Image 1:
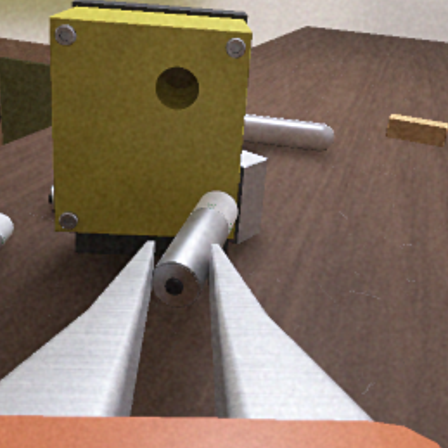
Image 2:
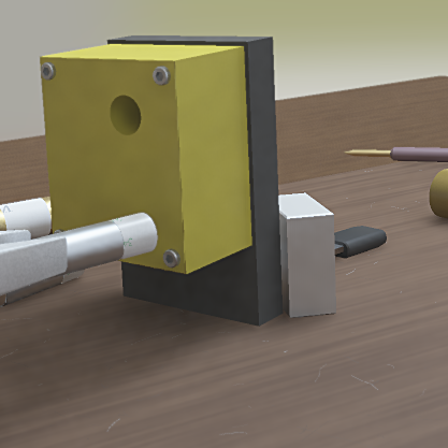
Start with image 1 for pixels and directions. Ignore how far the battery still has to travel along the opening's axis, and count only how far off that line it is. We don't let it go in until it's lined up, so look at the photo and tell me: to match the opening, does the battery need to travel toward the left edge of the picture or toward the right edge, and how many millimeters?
Toward the left edge, 14.5 mm
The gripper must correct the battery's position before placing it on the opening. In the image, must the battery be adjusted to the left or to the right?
To the left
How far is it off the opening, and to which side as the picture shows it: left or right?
14.5 mm to the right
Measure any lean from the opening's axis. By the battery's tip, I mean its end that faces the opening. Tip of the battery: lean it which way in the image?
Left
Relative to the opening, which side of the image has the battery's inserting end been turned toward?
Right
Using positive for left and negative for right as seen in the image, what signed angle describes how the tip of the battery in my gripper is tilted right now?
-15°
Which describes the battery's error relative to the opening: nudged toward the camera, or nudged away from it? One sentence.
It's nudged away from the camera.
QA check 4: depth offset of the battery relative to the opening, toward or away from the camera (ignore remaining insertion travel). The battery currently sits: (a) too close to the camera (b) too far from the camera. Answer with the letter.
b
